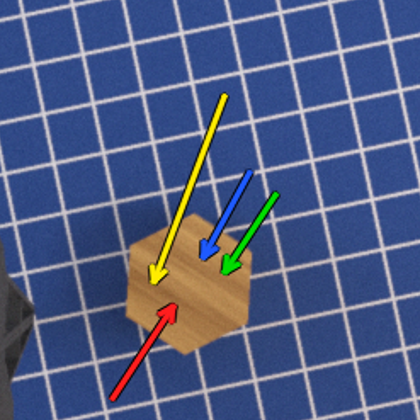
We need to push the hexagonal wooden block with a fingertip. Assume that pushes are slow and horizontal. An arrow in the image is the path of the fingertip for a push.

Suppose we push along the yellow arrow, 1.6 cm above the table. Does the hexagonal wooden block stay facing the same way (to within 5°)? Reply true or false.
false
